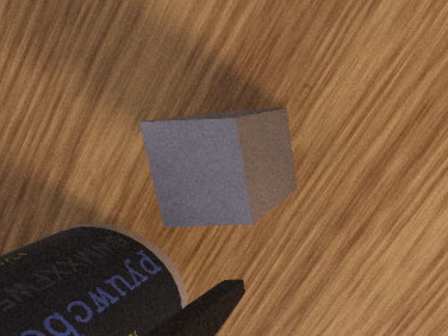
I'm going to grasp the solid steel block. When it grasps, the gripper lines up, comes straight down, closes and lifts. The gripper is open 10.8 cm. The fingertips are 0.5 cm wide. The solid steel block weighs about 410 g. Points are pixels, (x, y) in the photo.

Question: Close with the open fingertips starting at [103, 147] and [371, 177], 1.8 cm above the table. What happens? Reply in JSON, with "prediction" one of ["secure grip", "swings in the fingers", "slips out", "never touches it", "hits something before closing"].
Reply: {"prediction": "secure grip"}
